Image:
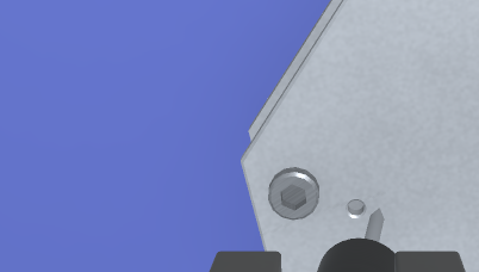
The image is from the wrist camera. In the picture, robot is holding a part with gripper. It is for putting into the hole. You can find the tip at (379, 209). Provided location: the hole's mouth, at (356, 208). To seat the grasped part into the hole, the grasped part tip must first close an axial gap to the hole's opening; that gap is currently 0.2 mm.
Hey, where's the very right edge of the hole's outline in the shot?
(364, 208)
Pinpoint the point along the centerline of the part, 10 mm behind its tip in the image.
(370, 244)
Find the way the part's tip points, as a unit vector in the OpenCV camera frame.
[0.13, -0.24, 0.96]
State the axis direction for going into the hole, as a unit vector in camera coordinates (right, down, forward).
[0.00, -0.22, 0.97]
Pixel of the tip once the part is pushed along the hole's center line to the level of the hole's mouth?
(379, 208)
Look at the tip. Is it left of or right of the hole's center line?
Right
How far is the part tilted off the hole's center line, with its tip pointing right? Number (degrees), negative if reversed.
+8
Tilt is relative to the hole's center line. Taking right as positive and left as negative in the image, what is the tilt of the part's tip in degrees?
8°
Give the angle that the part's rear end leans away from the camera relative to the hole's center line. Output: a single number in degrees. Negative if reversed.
+1
